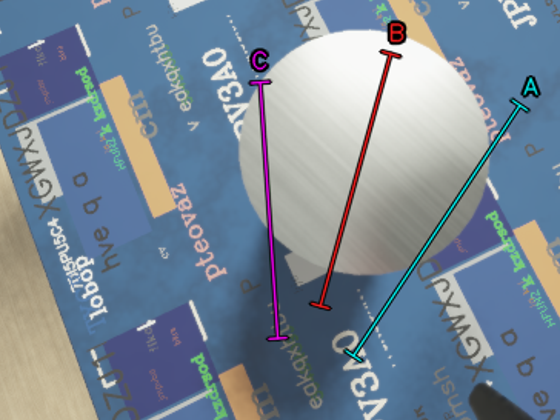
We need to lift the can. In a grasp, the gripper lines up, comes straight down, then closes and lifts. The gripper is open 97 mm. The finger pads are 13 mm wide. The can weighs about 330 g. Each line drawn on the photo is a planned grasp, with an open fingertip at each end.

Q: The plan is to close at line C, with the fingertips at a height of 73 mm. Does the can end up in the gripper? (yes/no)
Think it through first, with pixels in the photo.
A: Open fingertips: (260, 82) and (277, 338)
Way in: clear.
The fingers overlap it by 49 mm from their tips.
They meet a corner or a slope.
That's too steep for friction to hold.
Answer: no
